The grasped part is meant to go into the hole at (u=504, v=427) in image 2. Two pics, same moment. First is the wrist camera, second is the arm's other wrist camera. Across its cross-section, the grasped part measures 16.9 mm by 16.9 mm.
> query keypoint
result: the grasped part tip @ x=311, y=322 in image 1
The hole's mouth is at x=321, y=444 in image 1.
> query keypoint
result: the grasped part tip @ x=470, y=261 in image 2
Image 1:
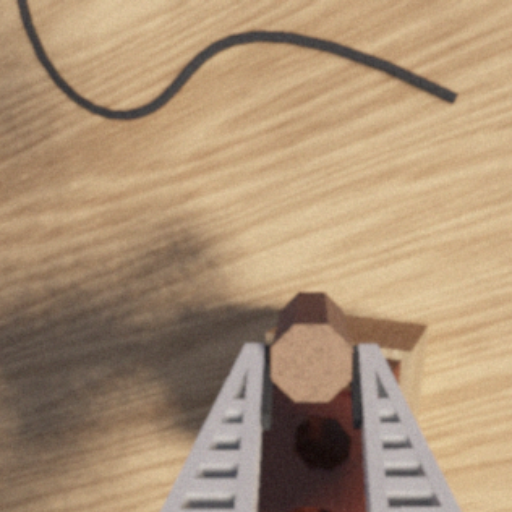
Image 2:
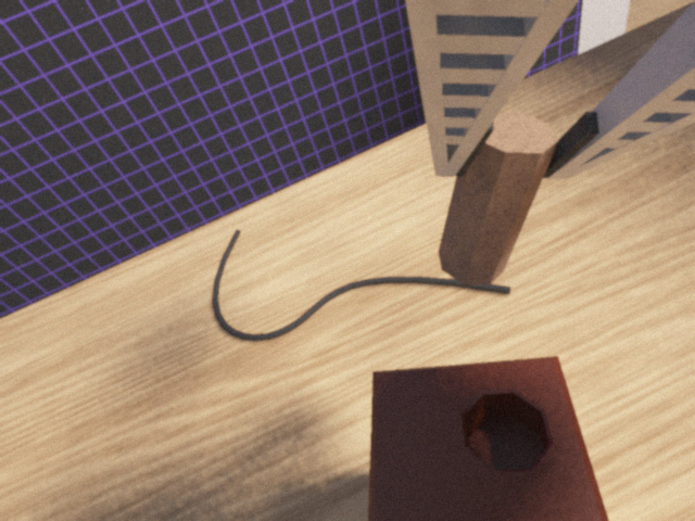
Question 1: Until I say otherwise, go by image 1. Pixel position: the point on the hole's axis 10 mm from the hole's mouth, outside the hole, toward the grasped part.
x=311, y=457

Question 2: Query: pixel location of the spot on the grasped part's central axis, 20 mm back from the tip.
x=311, y=341

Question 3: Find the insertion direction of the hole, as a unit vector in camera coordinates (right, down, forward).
[0.25, -0.28, 0.93]

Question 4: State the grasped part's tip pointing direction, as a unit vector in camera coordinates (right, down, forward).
[-0.05, -0.31, 0.95]

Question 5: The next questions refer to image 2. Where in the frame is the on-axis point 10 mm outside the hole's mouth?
x=503, y=408

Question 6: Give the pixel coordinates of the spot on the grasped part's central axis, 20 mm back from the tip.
x=488, y=204

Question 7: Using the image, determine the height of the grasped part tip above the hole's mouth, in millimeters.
13.0

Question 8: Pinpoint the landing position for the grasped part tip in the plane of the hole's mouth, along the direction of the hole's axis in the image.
x=473, y=290

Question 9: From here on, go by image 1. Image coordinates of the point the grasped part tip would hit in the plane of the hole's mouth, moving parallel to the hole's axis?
x=325, y=314

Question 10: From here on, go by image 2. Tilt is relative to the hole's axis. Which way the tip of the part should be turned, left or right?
It should be turned to the right.

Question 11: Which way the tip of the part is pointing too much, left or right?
It points too much to the left.

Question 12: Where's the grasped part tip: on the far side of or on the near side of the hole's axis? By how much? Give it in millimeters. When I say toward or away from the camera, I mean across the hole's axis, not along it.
40.5 mm to the far side

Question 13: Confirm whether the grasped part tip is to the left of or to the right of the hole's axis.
left

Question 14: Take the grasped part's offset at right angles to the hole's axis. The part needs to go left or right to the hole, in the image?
Right
